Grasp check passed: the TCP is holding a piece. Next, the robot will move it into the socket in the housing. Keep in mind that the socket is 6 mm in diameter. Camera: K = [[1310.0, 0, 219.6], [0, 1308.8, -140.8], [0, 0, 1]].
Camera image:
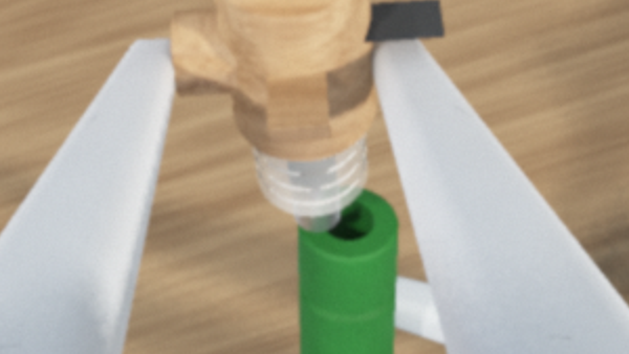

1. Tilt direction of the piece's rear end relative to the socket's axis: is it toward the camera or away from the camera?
toward
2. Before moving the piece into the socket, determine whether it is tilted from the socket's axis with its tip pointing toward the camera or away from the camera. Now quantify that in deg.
away, 8 degrees
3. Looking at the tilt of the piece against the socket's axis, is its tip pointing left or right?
right
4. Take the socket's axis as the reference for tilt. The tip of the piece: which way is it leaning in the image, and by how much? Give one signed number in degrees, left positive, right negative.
-4°
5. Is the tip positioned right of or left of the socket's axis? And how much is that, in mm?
left, 3.4 mm
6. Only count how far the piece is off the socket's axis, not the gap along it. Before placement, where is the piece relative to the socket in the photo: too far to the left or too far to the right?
It's too far to the left.
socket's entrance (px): (348,220)
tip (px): (317,213)
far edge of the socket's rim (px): (347,200)
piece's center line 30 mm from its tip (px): (295,32)
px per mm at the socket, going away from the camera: 6.7
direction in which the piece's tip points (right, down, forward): [0.12, 0.76, 0.63]
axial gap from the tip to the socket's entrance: 1.7 mm
